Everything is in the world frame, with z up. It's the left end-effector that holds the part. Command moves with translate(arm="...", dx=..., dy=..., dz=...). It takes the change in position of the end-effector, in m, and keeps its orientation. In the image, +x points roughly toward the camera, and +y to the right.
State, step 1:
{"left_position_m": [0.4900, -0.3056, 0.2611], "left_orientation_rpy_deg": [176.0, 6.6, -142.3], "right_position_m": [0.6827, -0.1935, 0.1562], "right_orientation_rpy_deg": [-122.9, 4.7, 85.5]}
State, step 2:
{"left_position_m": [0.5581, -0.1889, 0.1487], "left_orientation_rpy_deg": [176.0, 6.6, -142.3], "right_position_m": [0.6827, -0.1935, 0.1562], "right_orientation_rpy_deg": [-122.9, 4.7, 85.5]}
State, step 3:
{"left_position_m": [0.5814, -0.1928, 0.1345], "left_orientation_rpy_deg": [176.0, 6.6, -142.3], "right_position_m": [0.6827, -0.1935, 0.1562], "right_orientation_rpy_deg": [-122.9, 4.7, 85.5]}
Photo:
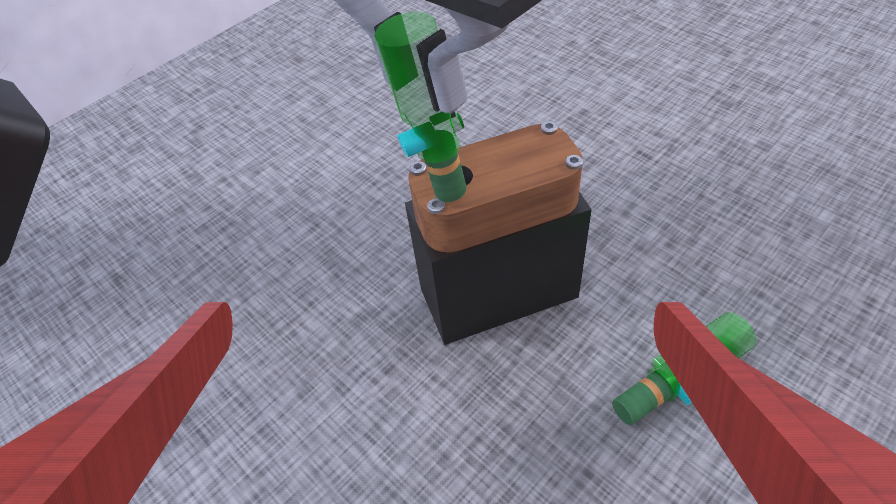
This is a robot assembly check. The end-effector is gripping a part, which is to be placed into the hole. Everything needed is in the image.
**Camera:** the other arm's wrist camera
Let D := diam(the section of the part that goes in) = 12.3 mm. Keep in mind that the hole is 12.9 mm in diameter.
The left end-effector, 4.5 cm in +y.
translate(arm="left", dx=0.0000, dy=0.0450, dz=0.0000)

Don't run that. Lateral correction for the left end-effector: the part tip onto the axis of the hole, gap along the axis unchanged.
translate(arm="left", dx=-0.0111, dy=0.0029, dz=0.0000)

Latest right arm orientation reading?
[-122.9, 4.7, 85.5]

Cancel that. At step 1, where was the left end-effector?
[0.4900, -0.3056, 0.2611]
